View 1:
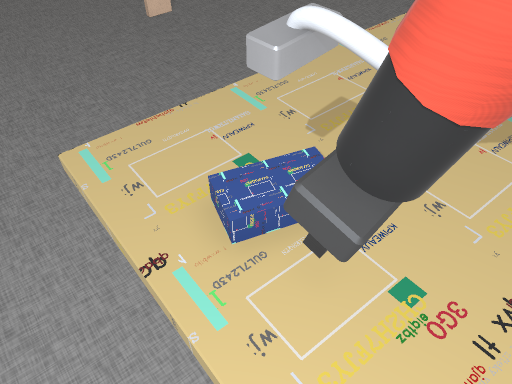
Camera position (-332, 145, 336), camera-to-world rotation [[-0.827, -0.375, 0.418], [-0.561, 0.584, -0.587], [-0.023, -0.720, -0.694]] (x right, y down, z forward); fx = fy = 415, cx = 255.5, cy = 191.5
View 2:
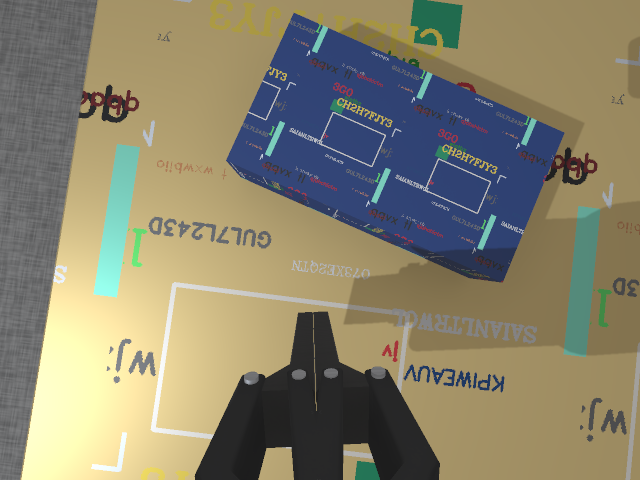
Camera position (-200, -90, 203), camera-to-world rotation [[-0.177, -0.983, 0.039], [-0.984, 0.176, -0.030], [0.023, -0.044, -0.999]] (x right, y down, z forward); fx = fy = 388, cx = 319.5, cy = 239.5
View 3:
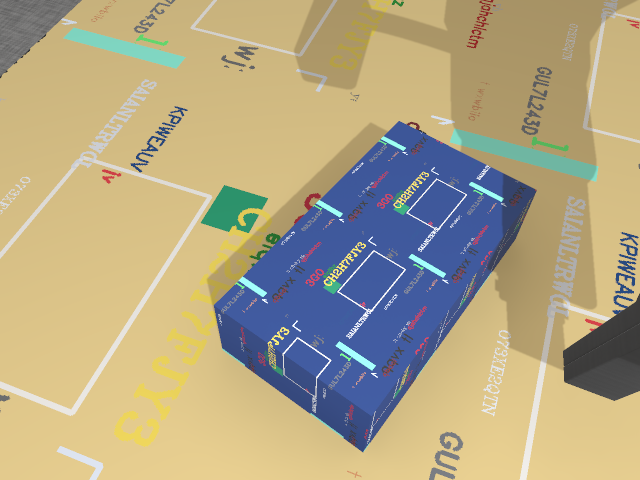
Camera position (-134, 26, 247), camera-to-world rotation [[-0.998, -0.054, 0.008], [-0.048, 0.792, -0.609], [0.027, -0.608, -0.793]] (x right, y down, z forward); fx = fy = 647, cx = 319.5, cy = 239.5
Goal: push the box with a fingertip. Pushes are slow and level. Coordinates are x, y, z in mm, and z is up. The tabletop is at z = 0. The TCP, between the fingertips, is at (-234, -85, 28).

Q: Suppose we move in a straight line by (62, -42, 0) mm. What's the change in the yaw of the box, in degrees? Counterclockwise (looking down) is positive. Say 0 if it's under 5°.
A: 0
